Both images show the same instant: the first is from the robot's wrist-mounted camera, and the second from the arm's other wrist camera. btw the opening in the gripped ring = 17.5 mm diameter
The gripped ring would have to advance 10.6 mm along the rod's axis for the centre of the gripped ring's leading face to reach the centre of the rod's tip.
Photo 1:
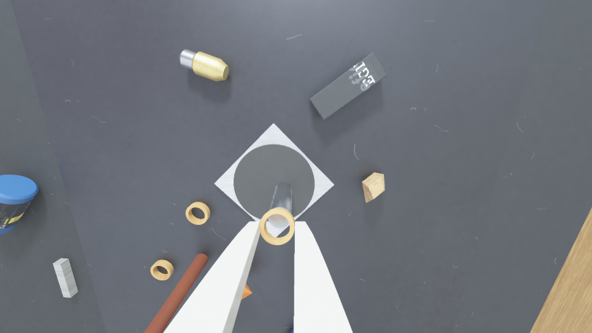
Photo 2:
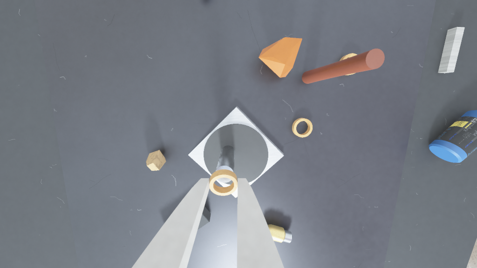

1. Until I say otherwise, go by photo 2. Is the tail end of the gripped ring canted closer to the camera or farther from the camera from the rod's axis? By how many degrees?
Farther, 15 deg

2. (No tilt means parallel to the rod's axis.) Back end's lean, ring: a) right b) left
a

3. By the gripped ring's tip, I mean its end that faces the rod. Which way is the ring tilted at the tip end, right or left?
Left
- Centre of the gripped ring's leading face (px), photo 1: (278, 224)
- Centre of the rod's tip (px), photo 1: (279, 217)
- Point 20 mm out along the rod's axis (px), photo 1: (277, 231)
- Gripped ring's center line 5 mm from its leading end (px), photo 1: (277, 226)
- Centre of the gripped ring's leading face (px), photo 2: (223, 179)
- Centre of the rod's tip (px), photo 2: (224, 174)
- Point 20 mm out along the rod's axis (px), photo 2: (222, 185)
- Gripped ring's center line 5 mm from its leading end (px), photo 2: (223, 183)
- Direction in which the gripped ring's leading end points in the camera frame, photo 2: [-0.08, -0.49, 0.87]
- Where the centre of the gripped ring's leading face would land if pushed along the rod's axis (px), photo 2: (224, 174)
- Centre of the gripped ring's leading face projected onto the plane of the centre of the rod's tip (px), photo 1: (279, 217)
